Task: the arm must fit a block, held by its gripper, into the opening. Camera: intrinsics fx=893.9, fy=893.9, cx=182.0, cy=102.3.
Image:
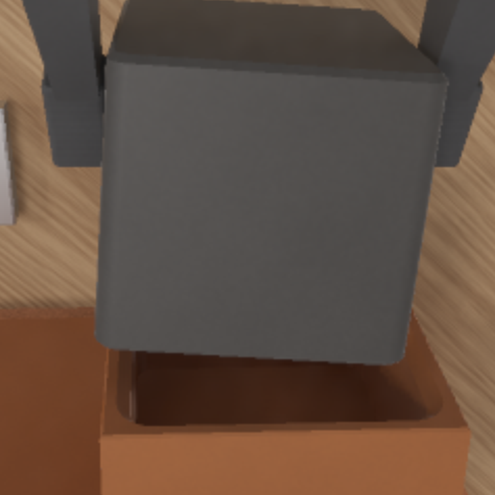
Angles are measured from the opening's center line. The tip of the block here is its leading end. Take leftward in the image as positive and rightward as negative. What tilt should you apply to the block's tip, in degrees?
-4°
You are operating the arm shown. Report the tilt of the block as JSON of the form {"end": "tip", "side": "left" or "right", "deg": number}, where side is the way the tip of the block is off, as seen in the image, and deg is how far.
{"end": "tip", "side": "left", "deg": 4}
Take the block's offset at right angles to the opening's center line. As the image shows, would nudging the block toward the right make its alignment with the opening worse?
No
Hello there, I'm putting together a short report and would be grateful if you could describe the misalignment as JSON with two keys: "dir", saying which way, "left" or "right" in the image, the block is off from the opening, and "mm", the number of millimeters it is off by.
{"dir": "left", "mm": 4.1}
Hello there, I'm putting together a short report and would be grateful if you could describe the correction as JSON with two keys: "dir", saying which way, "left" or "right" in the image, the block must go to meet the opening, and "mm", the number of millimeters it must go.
{"dir": "right", "mm": 4.1}
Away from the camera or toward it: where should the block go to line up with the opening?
Away from it
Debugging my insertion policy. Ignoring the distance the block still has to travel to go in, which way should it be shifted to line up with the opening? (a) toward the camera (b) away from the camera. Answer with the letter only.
b
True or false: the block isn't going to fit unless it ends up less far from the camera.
False
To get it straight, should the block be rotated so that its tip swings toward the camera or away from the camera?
Away from the camera
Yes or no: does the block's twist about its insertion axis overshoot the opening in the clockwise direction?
Yes
